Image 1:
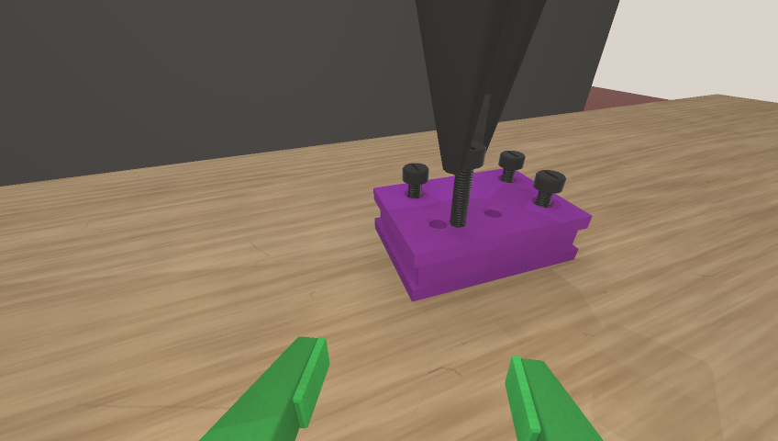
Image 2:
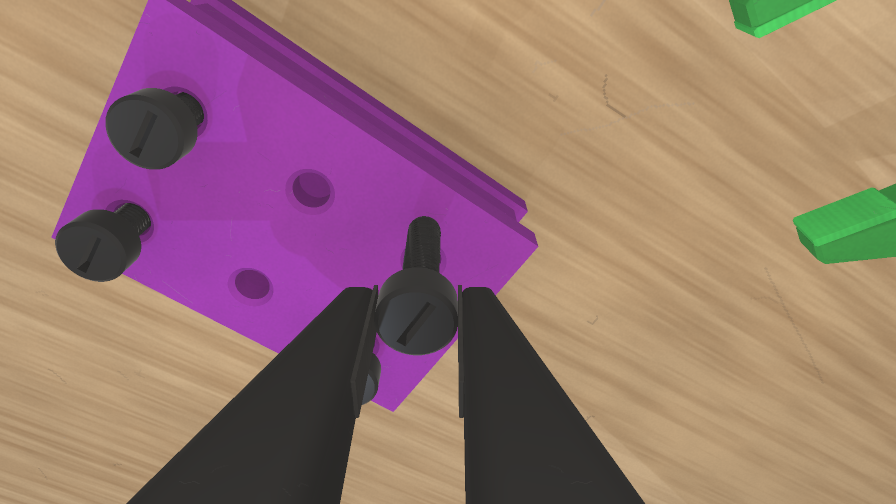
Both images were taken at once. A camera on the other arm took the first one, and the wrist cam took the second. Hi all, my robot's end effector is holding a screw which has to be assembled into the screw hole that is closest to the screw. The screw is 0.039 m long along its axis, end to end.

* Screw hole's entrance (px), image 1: (438, 222)
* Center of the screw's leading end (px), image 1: (457, 223)
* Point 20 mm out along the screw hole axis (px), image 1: (441, 187)
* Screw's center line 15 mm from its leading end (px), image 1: (461, 196)
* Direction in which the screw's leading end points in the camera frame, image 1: [0.01, 0.83, 0.55]
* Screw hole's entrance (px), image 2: (423, 261)
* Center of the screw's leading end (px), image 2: (424, 230)
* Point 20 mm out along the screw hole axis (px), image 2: (419, 304)
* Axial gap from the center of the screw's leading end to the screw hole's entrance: 3.8 mm
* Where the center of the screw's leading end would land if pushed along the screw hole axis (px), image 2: (425, 223)
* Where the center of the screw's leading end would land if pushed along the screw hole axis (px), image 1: (456, 229)
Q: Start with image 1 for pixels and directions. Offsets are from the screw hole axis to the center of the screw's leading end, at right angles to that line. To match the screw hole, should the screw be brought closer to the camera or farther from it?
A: Farther
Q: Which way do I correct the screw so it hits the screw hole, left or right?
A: left
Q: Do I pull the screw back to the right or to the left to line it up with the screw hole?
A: left
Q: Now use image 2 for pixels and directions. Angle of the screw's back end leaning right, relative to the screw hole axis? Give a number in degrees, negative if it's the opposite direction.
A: 0
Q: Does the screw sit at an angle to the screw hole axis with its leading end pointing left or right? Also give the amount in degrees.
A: 0 degrees
